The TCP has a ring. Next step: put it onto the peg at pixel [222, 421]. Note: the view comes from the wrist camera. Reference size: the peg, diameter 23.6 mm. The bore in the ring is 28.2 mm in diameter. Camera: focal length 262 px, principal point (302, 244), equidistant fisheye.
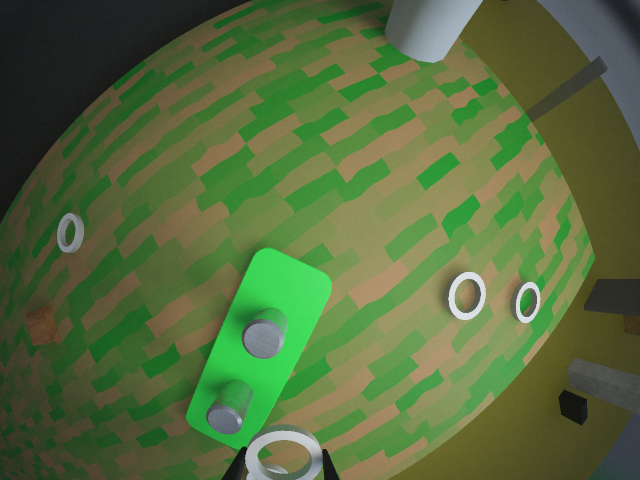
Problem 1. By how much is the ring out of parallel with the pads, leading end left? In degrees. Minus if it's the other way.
5
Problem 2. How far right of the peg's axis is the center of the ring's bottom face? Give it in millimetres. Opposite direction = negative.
38.4
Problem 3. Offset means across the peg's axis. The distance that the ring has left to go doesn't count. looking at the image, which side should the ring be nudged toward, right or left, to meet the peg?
left
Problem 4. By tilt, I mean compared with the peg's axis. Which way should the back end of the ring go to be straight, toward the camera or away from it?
Away from the camera, by 10°.
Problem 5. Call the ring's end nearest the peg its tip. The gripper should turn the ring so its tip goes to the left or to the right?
So the tip goes to the right.
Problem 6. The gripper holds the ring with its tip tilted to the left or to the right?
The tip is tilted to the left.
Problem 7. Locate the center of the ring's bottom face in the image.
(283, 454)
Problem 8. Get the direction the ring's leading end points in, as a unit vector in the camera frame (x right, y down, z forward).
[-0.09, 0.24, 0.97]
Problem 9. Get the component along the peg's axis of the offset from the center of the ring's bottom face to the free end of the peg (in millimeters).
22.3
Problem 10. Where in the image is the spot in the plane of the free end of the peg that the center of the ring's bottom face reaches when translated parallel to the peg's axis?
(286, 431)
